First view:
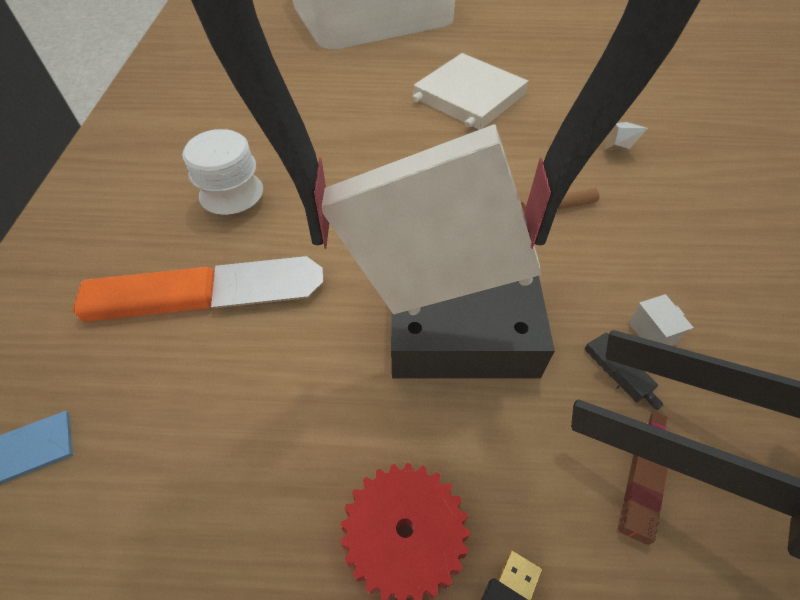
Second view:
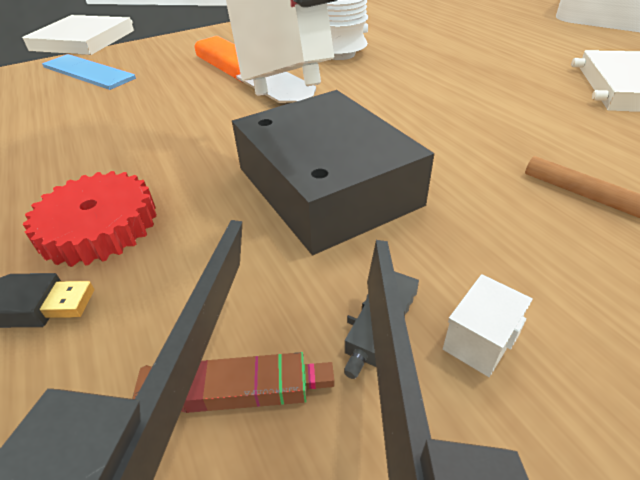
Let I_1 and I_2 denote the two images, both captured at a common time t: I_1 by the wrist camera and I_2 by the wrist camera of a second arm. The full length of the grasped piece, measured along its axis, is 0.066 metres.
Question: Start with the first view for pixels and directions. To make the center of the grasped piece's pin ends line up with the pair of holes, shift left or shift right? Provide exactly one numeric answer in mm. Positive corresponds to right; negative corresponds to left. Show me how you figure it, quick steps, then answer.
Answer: Bottom at [468, 296], pair of holes at [468, 327]
Gap along the axis ≈ 21.8 mm
Pushed straight in, it lands at [463, 326]
Its miss has a component of 5.3 px left
Scale that way ≈ 2.31 px/mm
Offset = 5.3 / 2.31 = 2.3 mm
=> +2.3
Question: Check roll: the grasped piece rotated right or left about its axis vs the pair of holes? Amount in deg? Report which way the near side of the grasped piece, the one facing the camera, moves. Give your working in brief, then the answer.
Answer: Across its bottom, its midline runs from [409, 312] to [532, 279]
Matched to the pair of holes, that would run from [409, 312] to [532, 279]
So it's rolled about 0°
=> 0°
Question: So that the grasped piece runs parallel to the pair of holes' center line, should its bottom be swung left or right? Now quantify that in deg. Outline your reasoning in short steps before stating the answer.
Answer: Bottom at [468, 296]
50 mm back along its center line: [422, 204]
If it were straight, that would be at [486, 204]
The difference has a component of 63.7 px left
At about 3.06 px/mm, that's 63.7 / 3.06 = 20.8 mm
Its back end leans asin(20.8 / 50) = 25° that way, so its bottom points right
=> Left, 25°
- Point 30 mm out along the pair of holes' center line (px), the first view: [476, 286]
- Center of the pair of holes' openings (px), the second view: [290, 145]
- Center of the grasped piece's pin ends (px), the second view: [284, 90]
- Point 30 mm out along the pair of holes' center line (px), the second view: [283, 71]
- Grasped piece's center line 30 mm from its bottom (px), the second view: [269, 1]
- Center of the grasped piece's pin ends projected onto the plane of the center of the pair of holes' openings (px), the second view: [289, 142]
